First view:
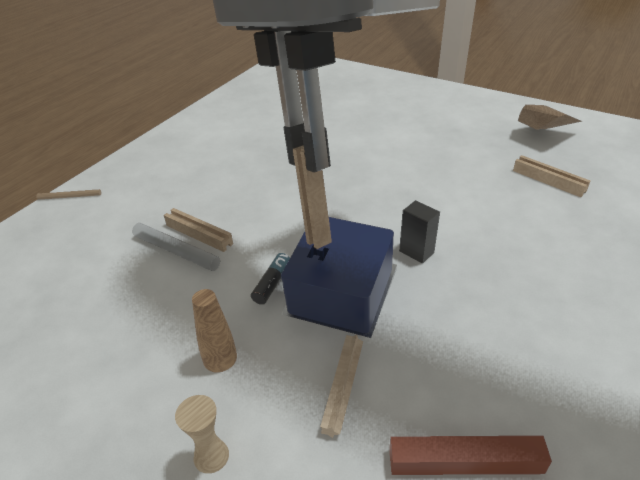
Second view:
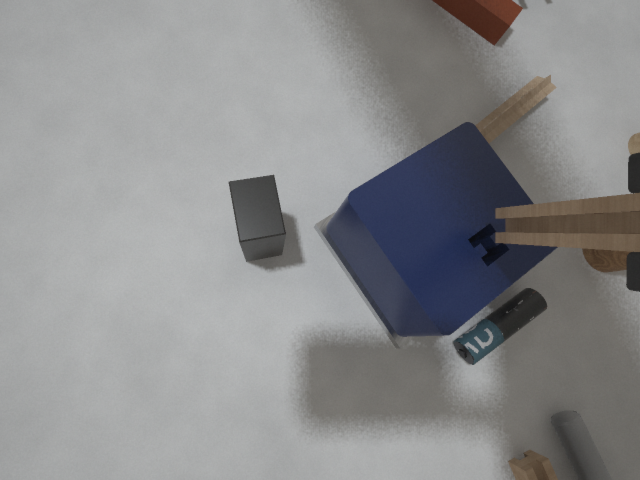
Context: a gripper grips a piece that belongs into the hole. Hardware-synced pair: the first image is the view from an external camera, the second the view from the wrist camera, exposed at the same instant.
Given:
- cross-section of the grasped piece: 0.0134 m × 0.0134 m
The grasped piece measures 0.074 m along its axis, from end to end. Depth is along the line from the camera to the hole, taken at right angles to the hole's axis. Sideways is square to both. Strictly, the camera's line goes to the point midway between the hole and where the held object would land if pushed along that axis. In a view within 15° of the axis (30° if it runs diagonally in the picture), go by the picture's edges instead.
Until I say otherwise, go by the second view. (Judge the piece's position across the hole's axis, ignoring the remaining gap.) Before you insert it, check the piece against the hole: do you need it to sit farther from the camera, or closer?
Closer
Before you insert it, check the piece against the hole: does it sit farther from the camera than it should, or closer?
Farther
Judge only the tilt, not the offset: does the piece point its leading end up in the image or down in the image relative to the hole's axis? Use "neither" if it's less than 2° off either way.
up
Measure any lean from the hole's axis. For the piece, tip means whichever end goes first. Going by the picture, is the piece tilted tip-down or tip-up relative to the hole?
tip-up
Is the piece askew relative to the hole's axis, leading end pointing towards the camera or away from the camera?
away
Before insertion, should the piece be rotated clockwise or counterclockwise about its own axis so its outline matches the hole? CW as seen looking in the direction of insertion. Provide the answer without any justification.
counterclockwise
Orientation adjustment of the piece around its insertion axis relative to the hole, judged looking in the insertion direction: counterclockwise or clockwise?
counterclockwise
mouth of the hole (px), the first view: x=318, y=252
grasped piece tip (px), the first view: x=319, y=242
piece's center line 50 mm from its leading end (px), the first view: x=310, y=180
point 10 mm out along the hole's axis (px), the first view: x=317, y=243
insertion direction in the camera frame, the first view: [0.06, 0.70, 0.71]
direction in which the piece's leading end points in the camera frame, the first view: [0.12, 0.88, 0.47]
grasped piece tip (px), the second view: x=512, y=225
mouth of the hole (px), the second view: x=488, y=244
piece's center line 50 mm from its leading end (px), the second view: x=619, y=222
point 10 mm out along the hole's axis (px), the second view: x=504, y=238
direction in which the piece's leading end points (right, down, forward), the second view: [-0.06, -0.05, 1.00]
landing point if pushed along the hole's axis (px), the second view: x=489, y=235
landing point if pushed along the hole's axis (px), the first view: x=320, y=256
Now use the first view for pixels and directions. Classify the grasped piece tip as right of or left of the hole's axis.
right
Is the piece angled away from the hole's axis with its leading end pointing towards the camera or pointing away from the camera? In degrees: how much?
towards, 17.7°
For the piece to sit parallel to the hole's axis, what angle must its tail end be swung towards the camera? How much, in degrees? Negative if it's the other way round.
17.7
